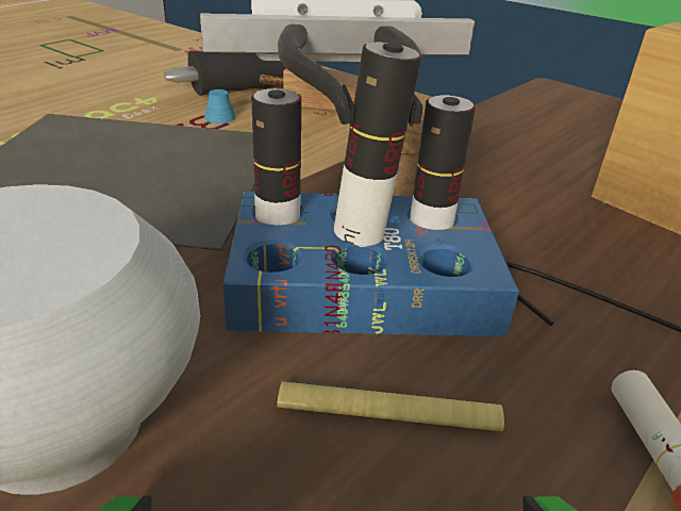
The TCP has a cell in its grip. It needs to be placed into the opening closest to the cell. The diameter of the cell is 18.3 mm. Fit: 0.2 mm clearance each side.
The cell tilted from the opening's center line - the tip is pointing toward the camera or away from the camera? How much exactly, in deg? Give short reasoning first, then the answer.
Tip at (358, 232)
50 mm back along its center line: (383, 98)
If it were straight, that would be at (369, 97)
The difference has a component of 1.0 px away from the camera
At about 1.07 px/mm, that's 1.0 / 1.07 = 0.9 mm
Its upper end leans asin(0.9 / 50) = 1° that way, so its tip points toward the camera
=> Toward, 1 degree
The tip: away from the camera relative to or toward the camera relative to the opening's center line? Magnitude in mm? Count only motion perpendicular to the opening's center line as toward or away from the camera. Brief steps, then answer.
Tip at (358, 232), opening at (359, 257)
Gap along the axis ≈ 8.8 mm
Pushed straight in, it lands at (357, 252)
Its miss has a component of 4.3 px away from the camera
Scale that way ≈ 1.51 px/mm
Offset = 4.3 / 1.51 = 2.8 mm
=> Away, 2.8 mm
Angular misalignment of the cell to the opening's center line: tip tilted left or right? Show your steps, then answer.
Tip at (358, 232)
50 mm back along its center line: (383, 98)
If it were straight, that would be at (369, 97)
The difference has a component of 14.2 px right
At about 3.17 px/mm, that's 14.2 / 3.17 = 4.5 mm
Its upper end leans asin(4.5 / 50) = 5° that way, so its tip points left
=> Left
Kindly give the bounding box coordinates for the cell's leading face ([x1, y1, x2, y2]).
[333, 219, 383, 246]
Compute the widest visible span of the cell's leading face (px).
50 px
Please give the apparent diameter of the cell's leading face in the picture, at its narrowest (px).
25 px
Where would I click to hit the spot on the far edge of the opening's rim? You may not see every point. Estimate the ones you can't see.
(361, 243)
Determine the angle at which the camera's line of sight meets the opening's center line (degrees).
56 degrees
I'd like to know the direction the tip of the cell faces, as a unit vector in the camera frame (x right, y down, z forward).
[-0.14, 0.82, 0.55]
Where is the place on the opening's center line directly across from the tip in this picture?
(361, 237)
